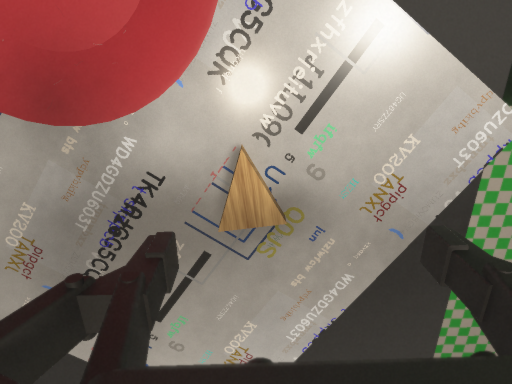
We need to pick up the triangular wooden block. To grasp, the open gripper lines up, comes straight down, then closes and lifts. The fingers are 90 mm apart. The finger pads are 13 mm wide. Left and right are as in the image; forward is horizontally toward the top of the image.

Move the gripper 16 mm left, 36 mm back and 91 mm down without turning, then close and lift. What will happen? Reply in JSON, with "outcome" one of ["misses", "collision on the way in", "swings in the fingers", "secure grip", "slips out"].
{"outcome": "secure grip"}

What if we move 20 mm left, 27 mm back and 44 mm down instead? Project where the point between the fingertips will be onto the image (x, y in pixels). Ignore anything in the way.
(247, 249)

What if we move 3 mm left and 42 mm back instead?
(287, 336)

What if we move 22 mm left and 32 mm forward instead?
(238, 164)

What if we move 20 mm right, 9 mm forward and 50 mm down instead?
(326, 178)

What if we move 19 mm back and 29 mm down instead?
(289, 249)

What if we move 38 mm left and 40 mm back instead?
(203, 333)

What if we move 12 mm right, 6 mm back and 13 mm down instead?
(324, 244)

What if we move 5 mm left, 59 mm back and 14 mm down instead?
(278, 340)
